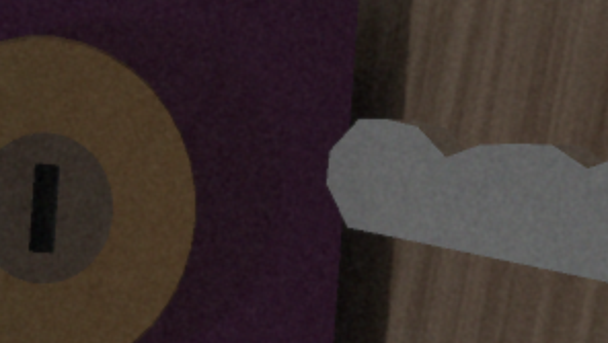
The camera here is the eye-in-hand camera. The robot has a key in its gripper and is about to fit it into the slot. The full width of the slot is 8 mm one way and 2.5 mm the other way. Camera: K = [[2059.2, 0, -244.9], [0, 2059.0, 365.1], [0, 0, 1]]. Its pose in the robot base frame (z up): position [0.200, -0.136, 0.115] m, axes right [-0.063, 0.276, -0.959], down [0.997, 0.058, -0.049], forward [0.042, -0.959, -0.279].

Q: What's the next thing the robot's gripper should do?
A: Swing the key's tail end 8° up in the image and 3° closer to the camera, pivoting on its leading end. Roll it 3° clockwise, as seen from its tail end. Shift the key 2.0 mm down in the image and 3.1 mm closer to the camera. Then guide it straight in.
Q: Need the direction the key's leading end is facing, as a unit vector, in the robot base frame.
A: [-0.13, -0.99, 0.06]
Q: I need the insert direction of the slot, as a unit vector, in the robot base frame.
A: [0.00, -1.00, 0.00]
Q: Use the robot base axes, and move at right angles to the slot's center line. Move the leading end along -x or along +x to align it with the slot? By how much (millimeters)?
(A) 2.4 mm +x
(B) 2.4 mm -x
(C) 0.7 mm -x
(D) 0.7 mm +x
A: A
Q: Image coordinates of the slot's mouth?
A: (44, 208)
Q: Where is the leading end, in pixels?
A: (341, 167)
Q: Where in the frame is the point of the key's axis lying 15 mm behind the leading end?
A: (480, 190)
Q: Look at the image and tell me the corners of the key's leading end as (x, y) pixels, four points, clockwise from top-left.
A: (329, 150), (356, 151), (352, 184), (326, 183)
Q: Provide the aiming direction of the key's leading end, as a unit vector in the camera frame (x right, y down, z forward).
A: [-0.32, -0.19, 0.93]
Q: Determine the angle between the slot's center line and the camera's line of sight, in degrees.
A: 24
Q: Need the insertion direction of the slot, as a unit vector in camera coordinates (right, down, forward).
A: [-0.28, -0.06, 0.96]
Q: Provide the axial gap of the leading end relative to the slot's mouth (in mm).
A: 44.2
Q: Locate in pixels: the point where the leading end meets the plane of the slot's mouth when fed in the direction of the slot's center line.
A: (74, 184)
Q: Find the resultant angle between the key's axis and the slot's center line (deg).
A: 8
